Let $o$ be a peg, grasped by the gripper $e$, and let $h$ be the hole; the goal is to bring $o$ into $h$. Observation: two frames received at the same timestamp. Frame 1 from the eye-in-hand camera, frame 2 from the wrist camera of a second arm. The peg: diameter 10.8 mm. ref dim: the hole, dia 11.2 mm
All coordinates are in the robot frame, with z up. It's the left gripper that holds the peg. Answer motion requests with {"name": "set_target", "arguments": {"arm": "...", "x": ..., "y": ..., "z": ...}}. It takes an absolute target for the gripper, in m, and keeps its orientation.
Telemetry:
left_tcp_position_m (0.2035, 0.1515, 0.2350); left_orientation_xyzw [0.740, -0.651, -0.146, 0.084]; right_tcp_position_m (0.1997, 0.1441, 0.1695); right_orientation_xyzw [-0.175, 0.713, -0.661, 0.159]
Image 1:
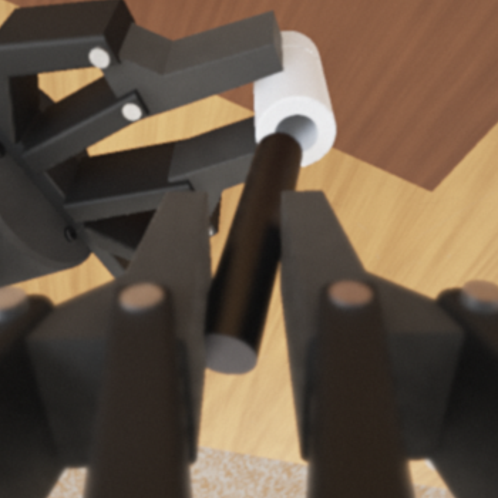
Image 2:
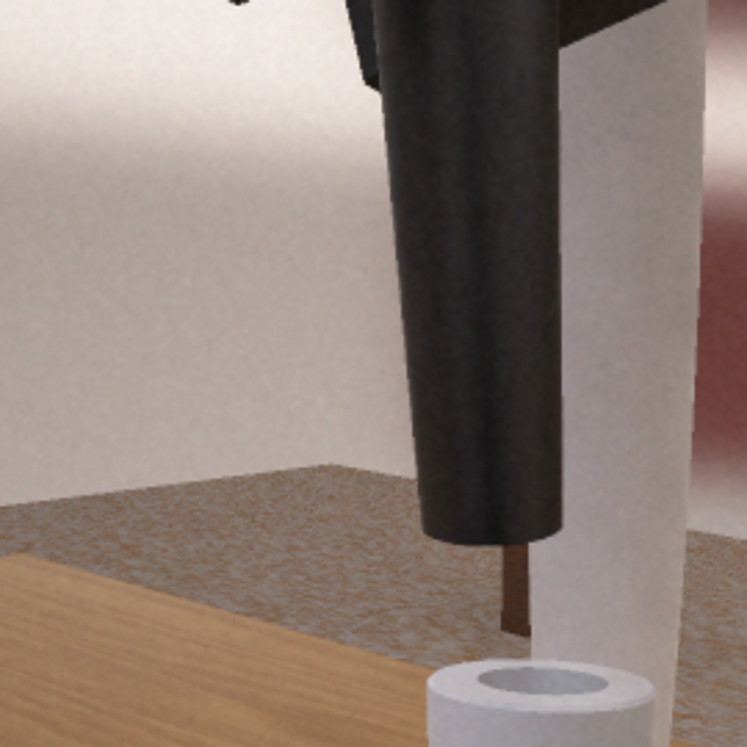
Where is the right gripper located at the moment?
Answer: (0.1997, 0.1441, 0.1695)
